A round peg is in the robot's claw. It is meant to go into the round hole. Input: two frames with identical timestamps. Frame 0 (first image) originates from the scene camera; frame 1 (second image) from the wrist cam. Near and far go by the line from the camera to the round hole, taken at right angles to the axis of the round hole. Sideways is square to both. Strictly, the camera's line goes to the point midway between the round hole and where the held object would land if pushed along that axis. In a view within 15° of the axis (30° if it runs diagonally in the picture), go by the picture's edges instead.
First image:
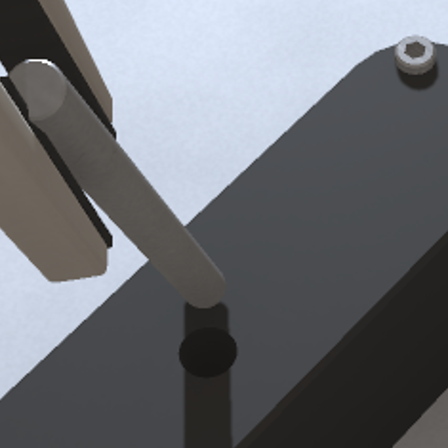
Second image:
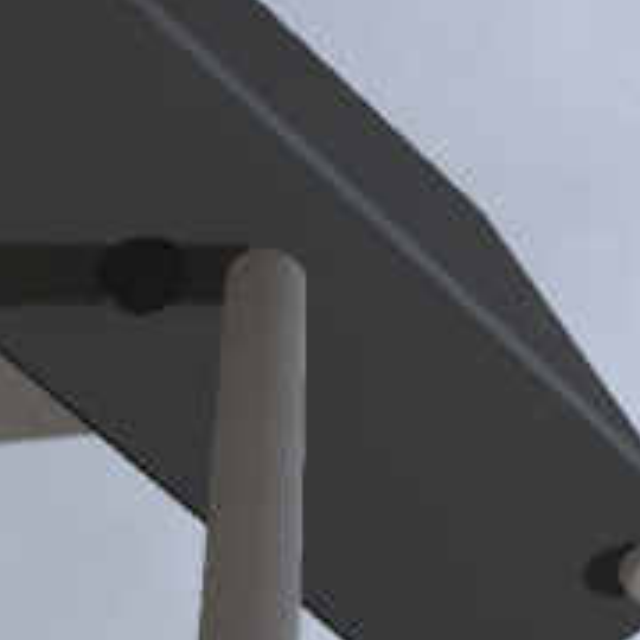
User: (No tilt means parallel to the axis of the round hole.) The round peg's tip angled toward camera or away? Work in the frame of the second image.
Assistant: away

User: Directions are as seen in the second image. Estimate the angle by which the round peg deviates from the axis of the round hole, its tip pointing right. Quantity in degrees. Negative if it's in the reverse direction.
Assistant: 14

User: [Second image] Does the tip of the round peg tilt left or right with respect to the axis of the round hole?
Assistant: Right
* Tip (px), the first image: (204, 287)
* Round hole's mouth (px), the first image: (208, 352)
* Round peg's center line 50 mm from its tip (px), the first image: (99, 165)
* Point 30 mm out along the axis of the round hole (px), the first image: (176, 203)
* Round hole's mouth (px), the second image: (142, 276)
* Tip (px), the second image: (266, 280)
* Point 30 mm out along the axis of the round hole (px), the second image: (274, 565)
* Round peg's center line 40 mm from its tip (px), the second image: (249, 615)
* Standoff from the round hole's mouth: 1.0 mm
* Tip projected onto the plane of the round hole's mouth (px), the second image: (262, 272)
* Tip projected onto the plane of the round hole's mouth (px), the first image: (205, 291)

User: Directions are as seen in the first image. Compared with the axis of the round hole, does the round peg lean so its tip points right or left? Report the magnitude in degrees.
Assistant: Right, 8°
